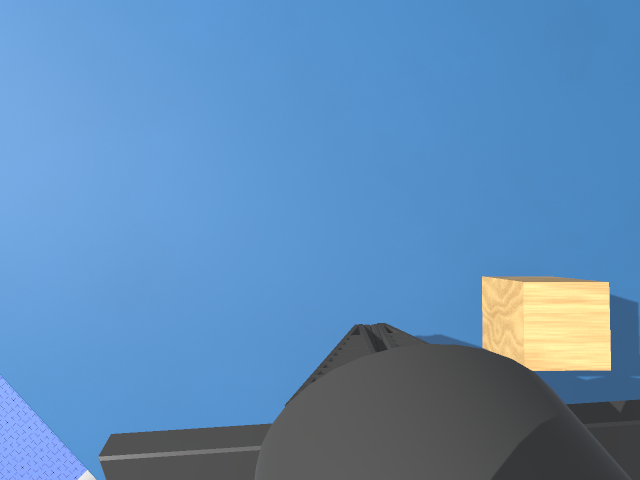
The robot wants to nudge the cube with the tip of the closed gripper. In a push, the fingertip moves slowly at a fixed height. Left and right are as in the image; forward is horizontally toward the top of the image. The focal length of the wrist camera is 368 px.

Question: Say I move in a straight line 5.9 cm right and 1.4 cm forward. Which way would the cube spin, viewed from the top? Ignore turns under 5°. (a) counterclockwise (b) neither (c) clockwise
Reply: c
